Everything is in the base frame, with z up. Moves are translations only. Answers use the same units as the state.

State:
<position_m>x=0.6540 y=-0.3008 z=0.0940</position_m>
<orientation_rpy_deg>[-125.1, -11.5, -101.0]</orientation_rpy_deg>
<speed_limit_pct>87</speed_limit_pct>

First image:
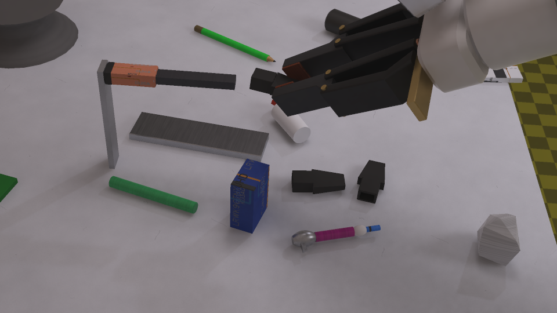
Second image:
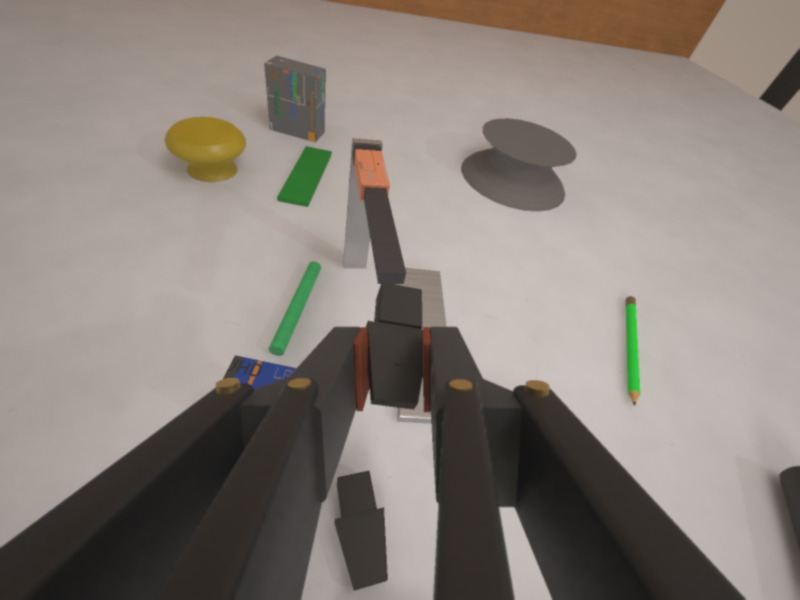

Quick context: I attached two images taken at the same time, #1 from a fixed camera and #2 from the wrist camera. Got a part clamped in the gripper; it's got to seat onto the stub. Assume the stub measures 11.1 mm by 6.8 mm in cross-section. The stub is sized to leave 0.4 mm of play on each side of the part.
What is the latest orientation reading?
[-125.1, -11.5, -101.0]
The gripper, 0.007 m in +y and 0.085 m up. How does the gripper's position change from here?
x=0.0000 y=0.0070 z=0.0850
